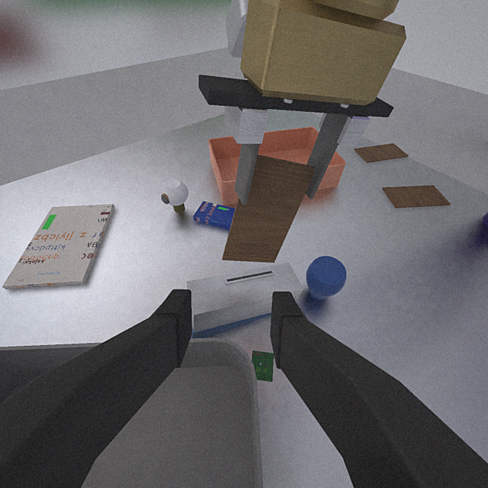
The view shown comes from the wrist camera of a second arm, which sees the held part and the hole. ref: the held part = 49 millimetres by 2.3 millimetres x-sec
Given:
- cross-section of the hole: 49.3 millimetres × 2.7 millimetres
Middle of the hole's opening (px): [250, 275]
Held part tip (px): [248, 260]
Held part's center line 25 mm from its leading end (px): [256, 239]
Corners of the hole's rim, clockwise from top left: [226, 279], [272, 270], [272, 272], [227, 281]
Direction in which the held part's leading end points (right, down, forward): [-0.26, 0.76, 0.59]
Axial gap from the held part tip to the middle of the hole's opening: 29.7 mm
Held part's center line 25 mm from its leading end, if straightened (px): [254, 242]

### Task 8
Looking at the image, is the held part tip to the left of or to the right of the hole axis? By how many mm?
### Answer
5.7 mm left

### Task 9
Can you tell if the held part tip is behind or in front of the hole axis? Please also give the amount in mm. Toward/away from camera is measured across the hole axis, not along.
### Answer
6.3 mm in front

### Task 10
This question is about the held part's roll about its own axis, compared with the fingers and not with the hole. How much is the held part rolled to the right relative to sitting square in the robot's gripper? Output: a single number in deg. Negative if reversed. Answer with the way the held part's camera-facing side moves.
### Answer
-9

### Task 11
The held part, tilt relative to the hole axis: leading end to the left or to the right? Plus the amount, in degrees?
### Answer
3° left

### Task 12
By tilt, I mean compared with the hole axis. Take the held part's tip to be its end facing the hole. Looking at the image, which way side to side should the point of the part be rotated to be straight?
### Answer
Right

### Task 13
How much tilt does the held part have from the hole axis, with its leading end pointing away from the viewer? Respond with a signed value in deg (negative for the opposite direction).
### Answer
-11

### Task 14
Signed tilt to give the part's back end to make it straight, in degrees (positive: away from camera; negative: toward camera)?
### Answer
-11°

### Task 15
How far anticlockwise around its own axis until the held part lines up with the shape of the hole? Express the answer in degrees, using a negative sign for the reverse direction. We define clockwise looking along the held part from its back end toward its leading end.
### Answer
9

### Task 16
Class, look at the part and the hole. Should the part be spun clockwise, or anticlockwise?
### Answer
anticlockwise
